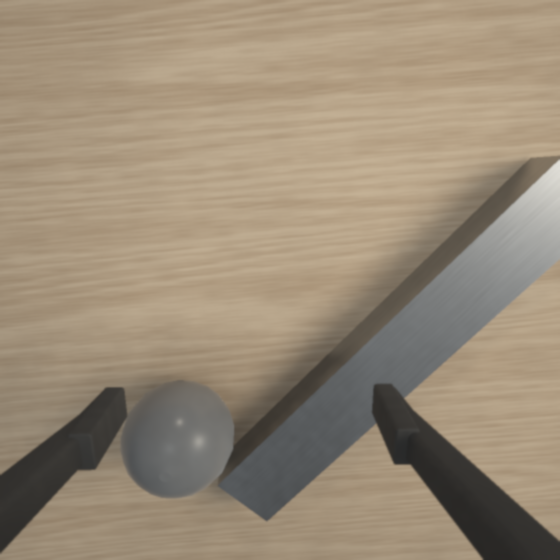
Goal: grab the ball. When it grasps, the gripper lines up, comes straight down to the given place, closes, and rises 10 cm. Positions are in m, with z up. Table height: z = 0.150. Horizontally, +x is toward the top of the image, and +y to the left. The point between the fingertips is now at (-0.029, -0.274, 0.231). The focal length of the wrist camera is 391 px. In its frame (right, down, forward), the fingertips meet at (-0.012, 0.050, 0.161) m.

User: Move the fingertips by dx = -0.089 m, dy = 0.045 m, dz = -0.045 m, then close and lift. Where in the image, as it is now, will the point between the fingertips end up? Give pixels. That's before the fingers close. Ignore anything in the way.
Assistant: (179, 494)

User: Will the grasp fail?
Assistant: Yes.
